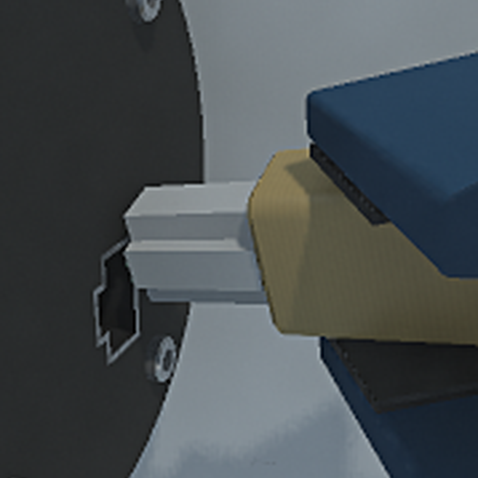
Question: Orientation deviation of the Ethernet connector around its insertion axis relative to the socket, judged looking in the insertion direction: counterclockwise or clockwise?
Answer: counterclockwise
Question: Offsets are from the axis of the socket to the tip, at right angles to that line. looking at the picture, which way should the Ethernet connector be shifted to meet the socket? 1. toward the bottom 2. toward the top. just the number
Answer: 1
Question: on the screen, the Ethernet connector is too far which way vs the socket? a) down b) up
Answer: b
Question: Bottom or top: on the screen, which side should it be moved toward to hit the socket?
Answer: bottom
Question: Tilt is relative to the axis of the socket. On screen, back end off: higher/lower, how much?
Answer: Higher, 7°
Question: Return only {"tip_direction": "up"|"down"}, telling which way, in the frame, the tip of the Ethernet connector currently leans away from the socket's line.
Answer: {"tip_direction": "down"}
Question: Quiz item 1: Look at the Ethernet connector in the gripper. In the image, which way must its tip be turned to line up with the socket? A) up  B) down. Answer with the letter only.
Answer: A
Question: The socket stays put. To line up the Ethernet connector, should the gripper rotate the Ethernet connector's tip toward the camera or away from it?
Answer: Rotate the tip 3° toward the camera.
